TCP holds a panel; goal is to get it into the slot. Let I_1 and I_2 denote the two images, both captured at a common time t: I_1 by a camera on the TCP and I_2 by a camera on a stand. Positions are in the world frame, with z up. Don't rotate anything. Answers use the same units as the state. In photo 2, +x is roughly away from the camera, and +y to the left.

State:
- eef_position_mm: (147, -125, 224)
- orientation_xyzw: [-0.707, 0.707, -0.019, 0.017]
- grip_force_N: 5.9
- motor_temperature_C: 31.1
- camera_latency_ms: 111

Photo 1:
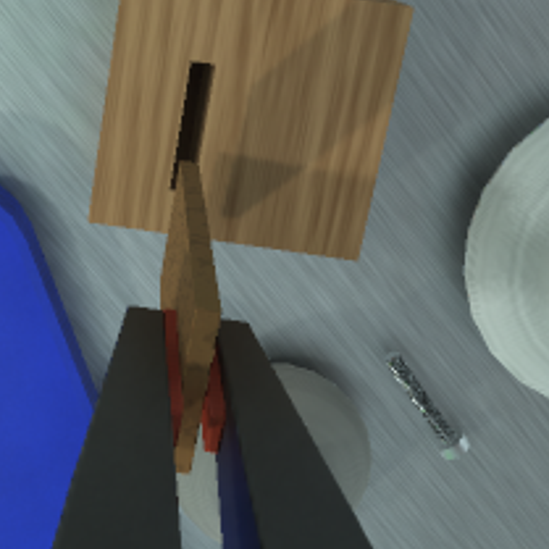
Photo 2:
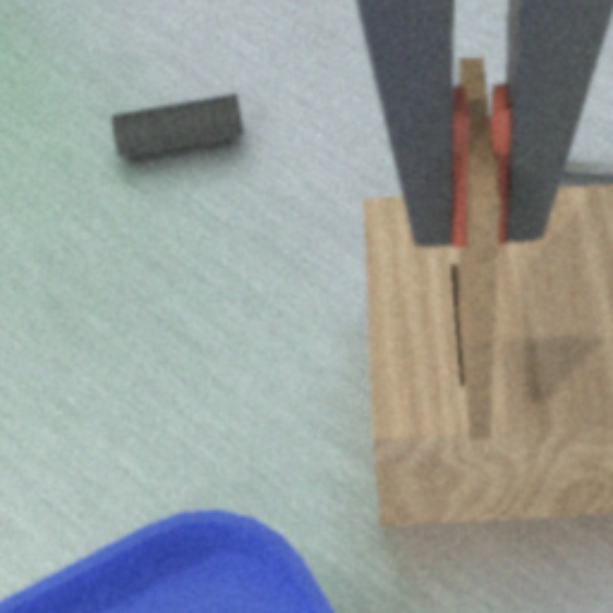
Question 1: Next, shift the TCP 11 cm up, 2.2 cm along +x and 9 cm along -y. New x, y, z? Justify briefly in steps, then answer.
Now at (147, -125, 224)
Move by (22, -90, 110)
x: 147 + 22 = 169
y: -125 - 90 = -215
z: 224 + 110 = 334
Final answer: (169, -215, 334)

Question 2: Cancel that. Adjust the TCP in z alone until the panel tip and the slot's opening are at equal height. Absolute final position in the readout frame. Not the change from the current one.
(147, -125, 214)
